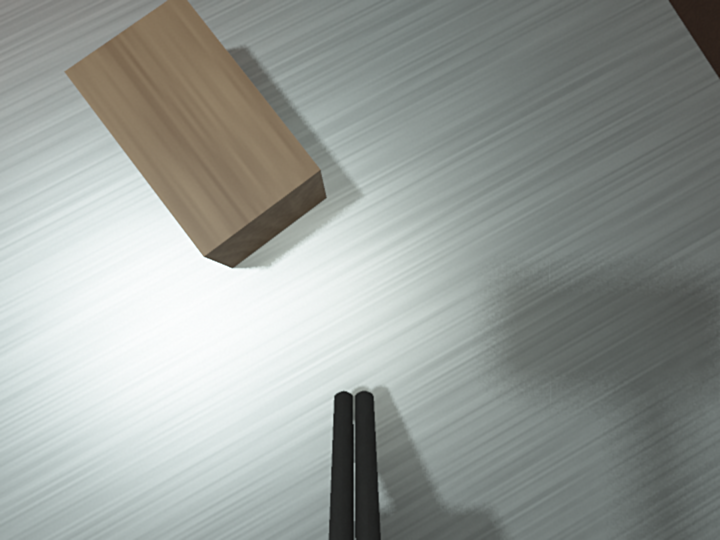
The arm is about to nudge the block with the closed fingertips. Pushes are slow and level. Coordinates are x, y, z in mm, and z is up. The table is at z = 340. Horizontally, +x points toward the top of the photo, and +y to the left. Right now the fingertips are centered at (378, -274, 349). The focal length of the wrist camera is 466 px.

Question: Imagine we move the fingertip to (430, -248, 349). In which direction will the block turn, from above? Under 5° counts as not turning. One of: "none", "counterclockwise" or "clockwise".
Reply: none
